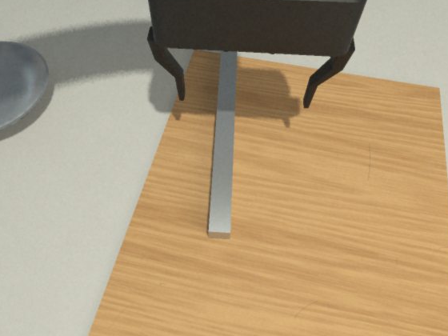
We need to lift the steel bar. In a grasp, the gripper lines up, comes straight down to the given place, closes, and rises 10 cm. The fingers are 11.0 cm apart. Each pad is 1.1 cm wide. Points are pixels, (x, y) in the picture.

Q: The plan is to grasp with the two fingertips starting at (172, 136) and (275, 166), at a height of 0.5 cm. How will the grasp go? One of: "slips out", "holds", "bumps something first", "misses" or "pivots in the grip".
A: pivots in the grip
